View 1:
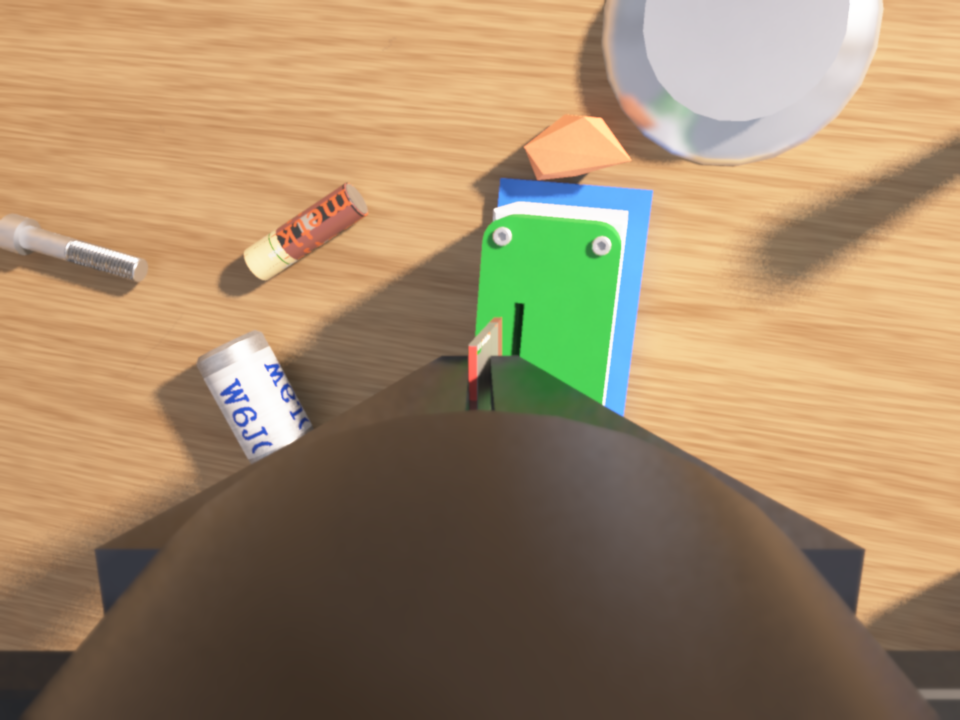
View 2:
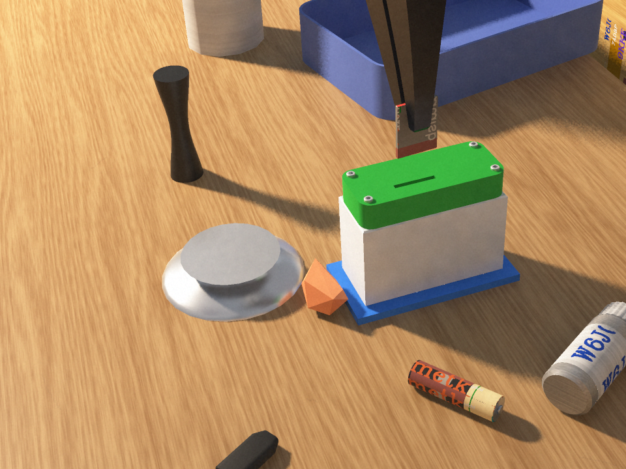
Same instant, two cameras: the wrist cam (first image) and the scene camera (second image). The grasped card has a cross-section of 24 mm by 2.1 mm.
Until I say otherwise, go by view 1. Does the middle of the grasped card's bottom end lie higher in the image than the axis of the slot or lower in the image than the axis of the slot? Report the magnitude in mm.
0.0 mm
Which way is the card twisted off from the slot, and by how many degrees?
Counterclockwise, 4.3°
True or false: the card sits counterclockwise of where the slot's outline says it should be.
True.
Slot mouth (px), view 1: (515, 346)
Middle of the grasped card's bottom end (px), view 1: (497, 363)
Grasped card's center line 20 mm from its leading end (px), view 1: (483, 384)
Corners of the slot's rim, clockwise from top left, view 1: (514, 302), (524, 303), (517, 388), (506, 387)
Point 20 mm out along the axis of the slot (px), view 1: (504, 363)
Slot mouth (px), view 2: (414, 181)
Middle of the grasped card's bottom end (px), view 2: (416, 152)
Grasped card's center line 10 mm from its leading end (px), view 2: (416, 136)
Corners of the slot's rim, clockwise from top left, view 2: (393, 185), (434, 175), (436, 178), (395, 188)
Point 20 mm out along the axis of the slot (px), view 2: (415, 151)
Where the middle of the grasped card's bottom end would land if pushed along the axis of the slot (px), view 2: (416, 183)
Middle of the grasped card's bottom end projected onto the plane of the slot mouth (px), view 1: (509, 345)
